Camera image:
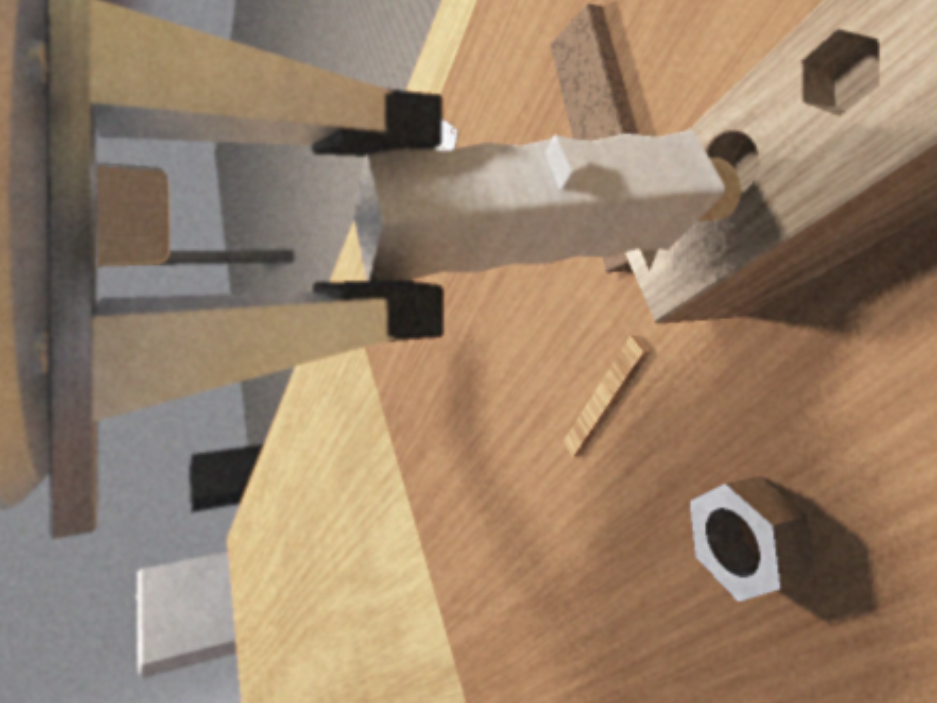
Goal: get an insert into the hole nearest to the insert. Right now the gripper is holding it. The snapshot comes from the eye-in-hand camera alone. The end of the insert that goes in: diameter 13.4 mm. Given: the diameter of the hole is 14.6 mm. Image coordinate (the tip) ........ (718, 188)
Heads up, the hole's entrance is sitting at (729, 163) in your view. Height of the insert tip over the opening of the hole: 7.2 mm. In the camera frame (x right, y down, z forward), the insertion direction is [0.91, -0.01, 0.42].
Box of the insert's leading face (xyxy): [698, 159, 740, 217]
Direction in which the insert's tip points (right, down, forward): [0.95, -0.10, 0.28]
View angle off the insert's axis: 48.7°
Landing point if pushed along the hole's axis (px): (741, 189)
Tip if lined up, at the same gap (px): (706, 162)
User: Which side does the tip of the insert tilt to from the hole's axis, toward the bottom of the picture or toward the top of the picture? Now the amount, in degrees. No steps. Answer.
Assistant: Up, 6.3°
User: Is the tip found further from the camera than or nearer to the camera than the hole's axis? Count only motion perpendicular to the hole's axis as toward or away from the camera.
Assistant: Nearer
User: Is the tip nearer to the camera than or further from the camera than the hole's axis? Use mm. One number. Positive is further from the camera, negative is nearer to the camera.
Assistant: -4.0
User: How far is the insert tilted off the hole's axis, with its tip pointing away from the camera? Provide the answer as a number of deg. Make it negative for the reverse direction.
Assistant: -7.8
